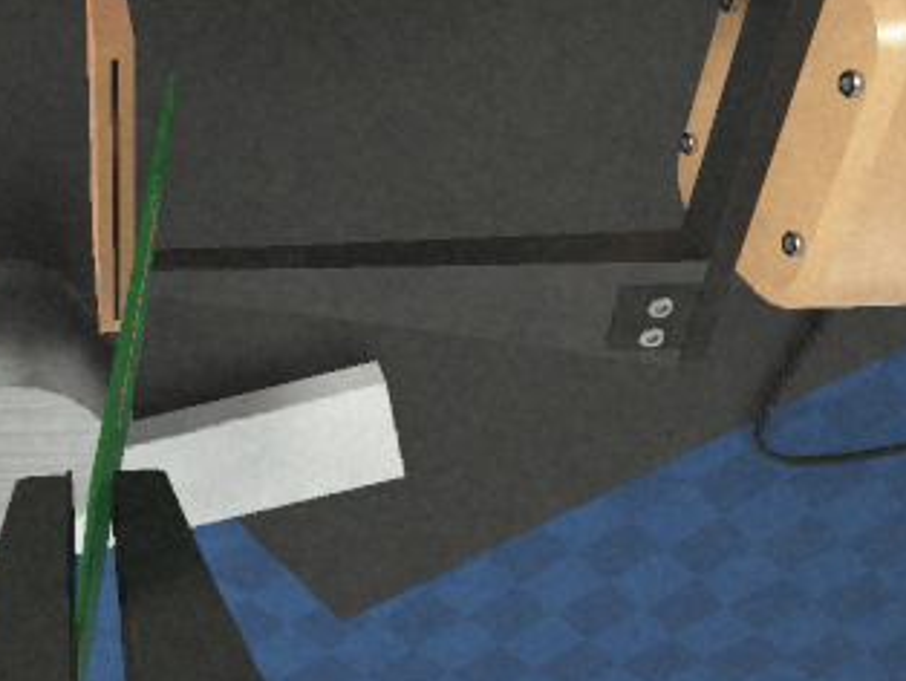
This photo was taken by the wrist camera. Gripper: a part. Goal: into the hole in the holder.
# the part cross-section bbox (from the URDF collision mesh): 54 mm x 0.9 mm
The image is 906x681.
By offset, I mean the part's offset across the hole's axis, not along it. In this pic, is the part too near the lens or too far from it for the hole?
Too far
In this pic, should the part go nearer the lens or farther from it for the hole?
Nearer
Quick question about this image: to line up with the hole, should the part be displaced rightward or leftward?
It should be displaced leftward.
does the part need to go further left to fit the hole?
yes
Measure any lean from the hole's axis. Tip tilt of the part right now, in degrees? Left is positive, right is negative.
-11°
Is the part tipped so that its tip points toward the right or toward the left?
Its tip points toward the right.
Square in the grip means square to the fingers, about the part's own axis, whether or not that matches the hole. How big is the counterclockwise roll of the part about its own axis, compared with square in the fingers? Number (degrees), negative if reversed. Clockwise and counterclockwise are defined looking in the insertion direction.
-6
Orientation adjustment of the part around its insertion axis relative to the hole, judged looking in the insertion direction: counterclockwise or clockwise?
counterclockwise
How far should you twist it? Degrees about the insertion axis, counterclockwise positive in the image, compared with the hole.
+5
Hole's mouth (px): (116,199)
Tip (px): (156,210)
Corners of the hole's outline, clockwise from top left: (111,65), (118,65), (120,316), (114,316)
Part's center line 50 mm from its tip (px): (119,419)
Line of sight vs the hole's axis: 33°
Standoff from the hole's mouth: 2.2 mm
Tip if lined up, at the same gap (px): (116,206)
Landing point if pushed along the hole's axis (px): (155,203)
